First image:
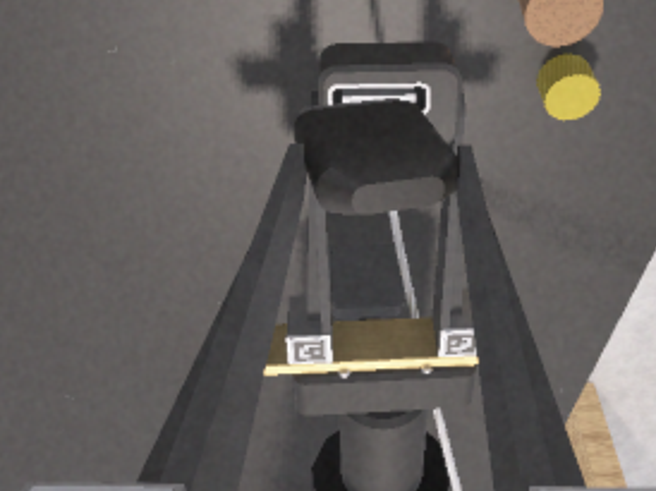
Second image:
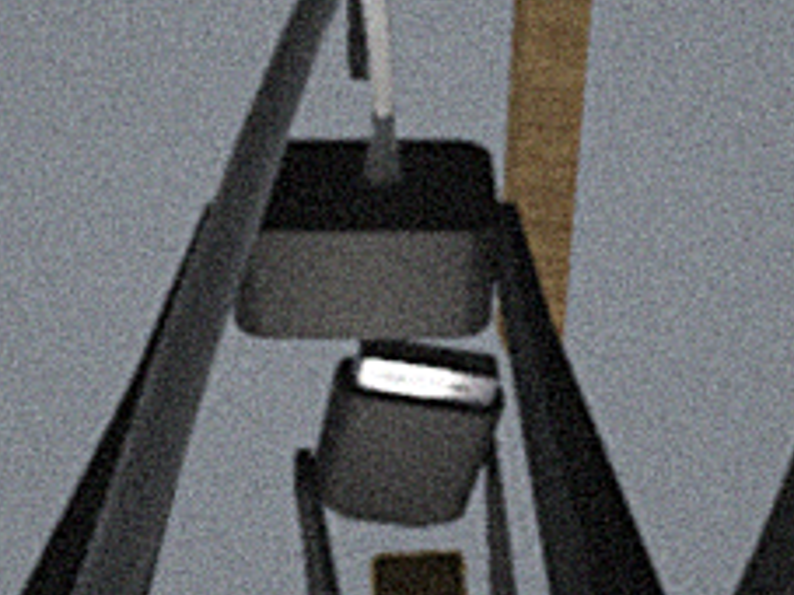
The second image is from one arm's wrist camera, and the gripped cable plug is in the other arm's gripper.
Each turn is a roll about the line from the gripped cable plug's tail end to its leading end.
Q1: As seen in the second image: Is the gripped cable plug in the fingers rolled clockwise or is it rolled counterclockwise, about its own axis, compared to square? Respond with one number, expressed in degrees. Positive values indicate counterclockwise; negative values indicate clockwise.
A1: 0
